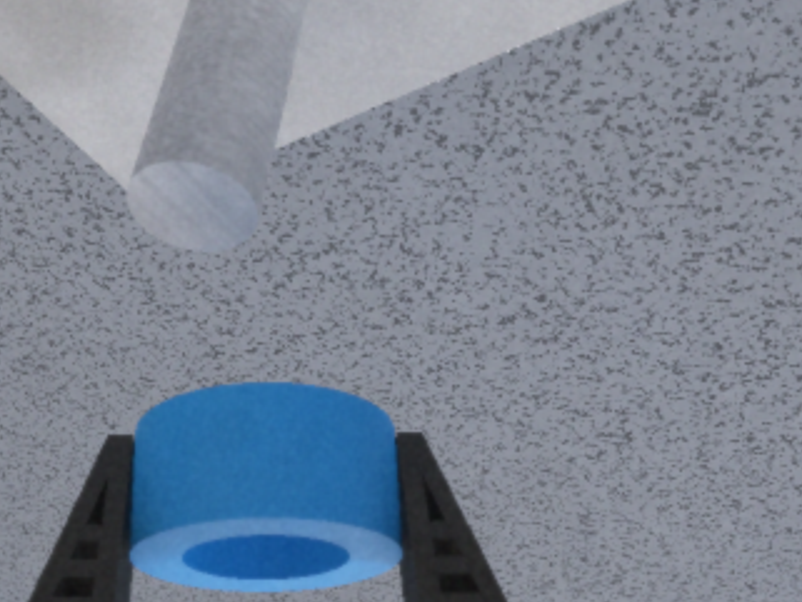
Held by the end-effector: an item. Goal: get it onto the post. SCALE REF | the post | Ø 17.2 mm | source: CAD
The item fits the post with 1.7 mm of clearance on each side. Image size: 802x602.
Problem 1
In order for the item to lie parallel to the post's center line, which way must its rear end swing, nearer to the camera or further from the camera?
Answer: Nearer
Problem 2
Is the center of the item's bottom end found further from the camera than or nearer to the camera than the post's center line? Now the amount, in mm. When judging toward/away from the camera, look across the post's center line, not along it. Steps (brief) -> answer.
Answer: Leading end at (264, 432), post at (191, 208)
Gap along the axis ≈ 19.9 mm
Pushed straight on, it lands at (288, 310)
Its miss has a component of 77.2 px further from the camera
Scale that way ≈ 4.57 px/mm
Offset = 77.2 / 4.57 = 16.9 mm
Final answer: Further, 16.9 mm
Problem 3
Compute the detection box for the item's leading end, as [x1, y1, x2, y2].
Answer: [136, 381, 393, 475]
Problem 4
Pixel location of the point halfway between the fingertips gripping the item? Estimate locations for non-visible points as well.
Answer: (264, 464)
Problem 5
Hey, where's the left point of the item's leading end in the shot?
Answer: (135, 427)
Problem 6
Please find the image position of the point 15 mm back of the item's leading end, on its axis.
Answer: (265, 547)
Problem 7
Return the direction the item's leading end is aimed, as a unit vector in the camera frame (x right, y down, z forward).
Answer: [-0.01, -0.88, 0.48]
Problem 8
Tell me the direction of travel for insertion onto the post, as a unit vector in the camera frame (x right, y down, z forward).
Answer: [0.17, -0.78, 0.60]
